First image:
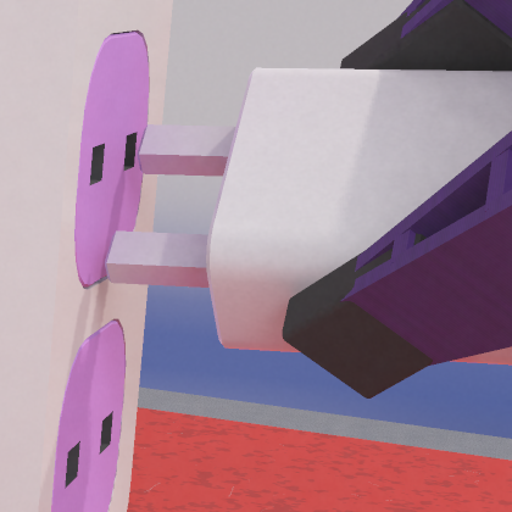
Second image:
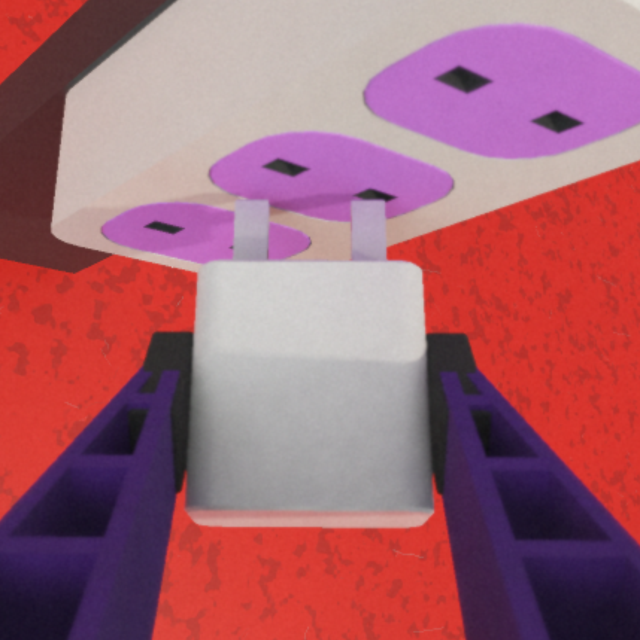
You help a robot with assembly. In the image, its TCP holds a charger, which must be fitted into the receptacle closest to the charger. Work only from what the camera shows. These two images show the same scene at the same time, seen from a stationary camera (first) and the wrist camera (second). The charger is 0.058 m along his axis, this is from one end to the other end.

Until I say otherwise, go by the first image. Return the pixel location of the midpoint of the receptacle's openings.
(114, 157)
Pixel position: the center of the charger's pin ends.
(126, 201)
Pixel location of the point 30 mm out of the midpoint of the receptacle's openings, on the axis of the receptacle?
(324, 178)
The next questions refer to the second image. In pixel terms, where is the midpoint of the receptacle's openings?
(332, 182)
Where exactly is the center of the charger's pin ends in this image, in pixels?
(309, 202)
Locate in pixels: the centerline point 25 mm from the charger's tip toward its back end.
(309, 327)
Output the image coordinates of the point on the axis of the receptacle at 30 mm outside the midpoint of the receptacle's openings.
(331, 339)
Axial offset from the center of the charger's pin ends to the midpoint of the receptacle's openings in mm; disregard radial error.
2.4 mm
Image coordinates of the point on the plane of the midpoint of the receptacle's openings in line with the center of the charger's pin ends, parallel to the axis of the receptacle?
(310, 191)
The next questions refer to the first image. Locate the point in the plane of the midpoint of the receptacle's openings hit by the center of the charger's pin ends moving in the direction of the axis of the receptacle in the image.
(110, 200)
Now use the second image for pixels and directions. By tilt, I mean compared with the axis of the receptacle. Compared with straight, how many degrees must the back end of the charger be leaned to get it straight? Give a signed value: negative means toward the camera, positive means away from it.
+5°
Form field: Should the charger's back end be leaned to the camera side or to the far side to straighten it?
The back end should be leaned 5° to the far side.
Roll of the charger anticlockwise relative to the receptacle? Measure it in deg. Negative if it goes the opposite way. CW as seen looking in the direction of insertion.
39
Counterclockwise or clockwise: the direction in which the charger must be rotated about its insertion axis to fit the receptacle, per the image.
clockwise
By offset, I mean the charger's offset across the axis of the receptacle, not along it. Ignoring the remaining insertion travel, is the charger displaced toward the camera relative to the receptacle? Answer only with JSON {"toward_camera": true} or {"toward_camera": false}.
{"toward_camera": false}
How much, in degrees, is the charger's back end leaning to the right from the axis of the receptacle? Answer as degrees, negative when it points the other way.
1
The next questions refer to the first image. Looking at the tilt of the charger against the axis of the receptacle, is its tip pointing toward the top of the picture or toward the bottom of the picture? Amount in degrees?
4° down
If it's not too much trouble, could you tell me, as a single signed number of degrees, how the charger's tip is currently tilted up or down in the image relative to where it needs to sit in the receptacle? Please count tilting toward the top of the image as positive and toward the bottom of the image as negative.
-4°
